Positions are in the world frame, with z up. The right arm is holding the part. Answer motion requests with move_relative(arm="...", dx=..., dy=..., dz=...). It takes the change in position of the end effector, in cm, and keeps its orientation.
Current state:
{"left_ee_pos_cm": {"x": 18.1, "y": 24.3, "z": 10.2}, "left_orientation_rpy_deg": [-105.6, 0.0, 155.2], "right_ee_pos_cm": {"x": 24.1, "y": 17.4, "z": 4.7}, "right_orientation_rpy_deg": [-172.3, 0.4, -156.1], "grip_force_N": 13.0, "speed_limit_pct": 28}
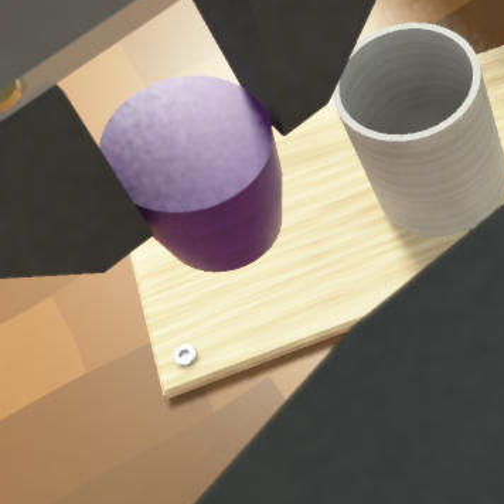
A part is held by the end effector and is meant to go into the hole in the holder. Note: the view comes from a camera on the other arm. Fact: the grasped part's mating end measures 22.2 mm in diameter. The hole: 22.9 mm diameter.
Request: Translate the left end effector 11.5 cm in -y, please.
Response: move_relative(arm="left", dx=0.0, dy=-11.5, dz=0.0)
